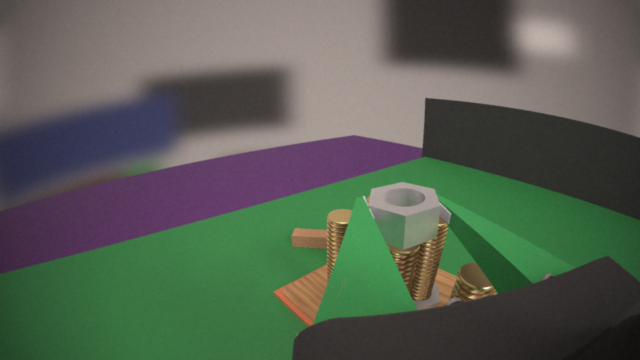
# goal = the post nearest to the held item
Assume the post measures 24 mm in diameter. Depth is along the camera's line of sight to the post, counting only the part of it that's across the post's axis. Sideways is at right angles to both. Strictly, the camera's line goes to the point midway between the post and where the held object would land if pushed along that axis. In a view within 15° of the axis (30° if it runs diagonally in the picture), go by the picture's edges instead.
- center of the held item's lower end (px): (402, 227)
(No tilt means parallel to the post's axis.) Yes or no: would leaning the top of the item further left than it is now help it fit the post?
no
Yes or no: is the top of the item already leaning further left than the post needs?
yes
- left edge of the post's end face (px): (385, 239)
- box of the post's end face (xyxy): [385, 233, 419, 251]
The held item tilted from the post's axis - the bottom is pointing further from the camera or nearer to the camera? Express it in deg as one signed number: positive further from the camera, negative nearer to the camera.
3
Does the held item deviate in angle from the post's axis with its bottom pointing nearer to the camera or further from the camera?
further
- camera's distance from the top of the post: 16.5 cm
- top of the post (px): (402, 241)
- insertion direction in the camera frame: [0.02, 0.95, 0.32]
